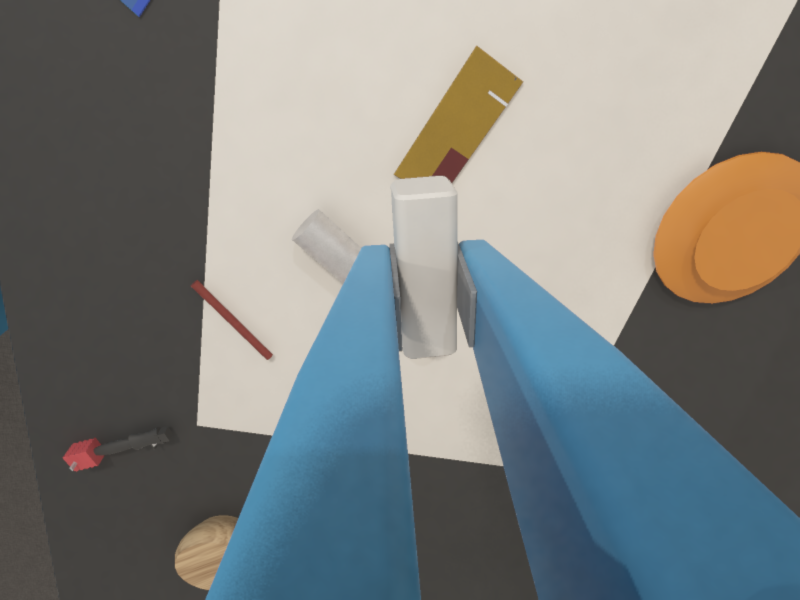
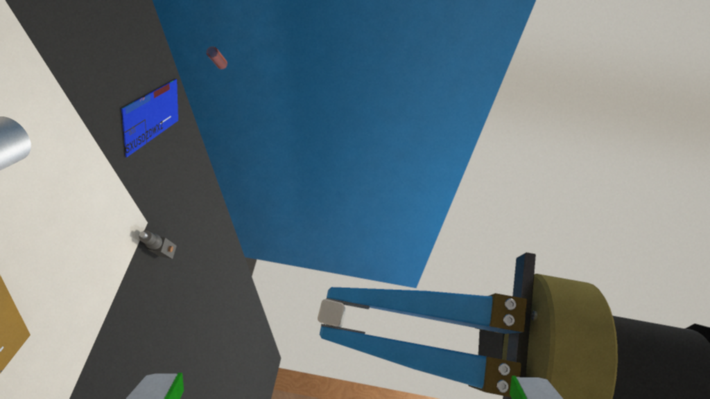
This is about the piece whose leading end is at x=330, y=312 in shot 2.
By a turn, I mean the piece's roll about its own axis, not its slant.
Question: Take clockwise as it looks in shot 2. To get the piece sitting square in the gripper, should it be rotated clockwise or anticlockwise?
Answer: anticlockwise
